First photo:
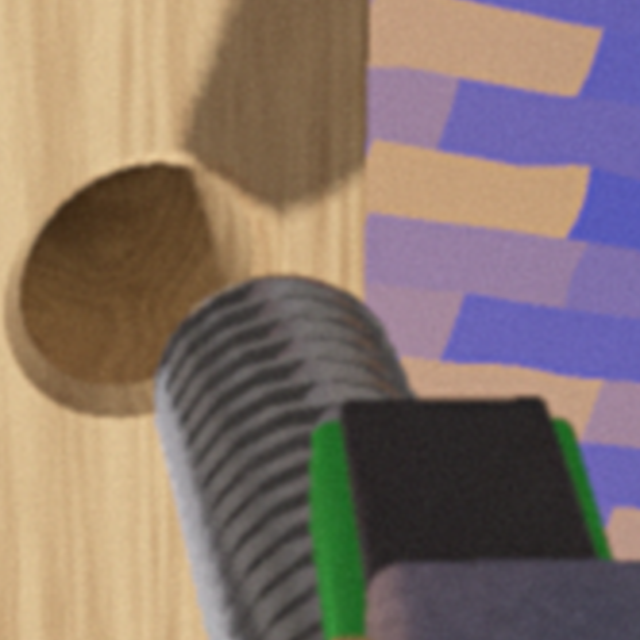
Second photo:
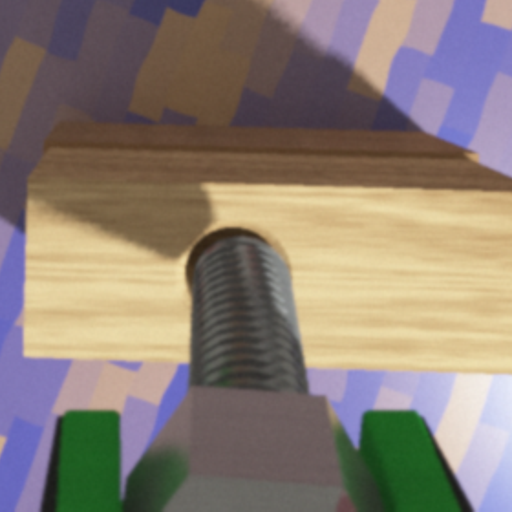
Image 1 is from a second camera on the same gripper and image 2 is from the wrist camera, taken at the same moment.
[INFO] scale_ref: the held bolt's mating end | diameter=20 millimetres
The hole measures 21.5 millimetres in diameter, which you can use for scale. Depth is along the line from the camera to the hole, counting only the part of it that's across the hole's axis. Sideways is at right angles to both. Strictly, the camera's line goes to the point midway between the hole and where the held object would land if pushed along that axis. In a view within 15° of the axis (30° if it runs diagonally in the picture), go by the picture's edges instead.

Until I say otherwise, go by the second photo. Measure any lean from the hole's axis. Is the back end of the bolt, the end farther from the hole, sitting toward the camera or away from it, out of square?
Away from it

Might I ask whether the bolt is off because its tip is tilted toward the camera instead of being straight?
Yes

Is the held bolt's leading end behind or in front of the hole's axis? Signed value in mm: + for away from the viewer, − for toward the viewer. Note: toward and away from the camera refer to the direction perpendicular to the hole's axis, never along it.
-4.1

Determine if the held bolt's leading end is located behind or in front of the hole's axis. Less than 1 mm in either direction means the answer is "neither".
in front

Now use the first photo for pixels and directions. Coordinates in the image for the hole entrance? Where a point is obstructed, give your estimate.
(146, 286)

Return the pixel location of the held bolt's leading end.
(273, 381)

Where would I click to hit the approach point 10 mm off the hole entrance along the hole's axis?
(188, 346)

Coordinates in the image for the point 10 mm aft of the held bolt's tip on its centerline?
(296, 447)

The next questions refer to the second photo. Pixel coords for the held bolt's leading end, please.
(241, 279)

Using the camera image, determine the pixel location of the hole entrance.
(233, 277)

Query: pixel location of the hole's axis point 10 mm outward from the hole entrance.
(238, 290)

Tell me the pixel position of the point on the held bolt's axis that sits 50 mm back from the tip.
(251, 447)

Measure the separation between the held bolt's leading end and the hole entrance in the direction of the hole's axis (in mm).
17.2 mm

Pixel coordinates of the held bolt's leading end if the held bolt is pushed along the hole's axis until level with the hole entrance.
(233, 257)

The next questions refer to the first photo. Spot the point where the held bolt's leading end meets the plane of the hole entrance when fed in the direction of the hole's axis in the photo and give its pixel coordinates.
(193, 275)
